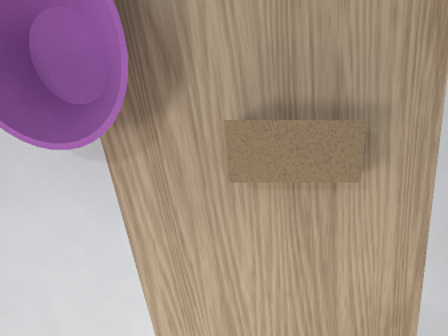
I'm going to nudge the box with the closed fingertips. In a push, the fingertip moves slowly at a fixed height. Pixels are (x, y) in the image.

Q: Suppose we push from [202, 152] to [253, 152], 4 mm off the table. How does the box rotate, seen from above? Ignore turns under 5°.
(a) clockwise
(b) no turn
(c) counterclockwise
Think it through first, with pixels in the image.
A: In the image, it goes mostly right.
The center of mass is at [294, 152].
The push's line passes through the center of mass.
Pushing right, through the center of mass, slides it with almost no turn.
Answer: b
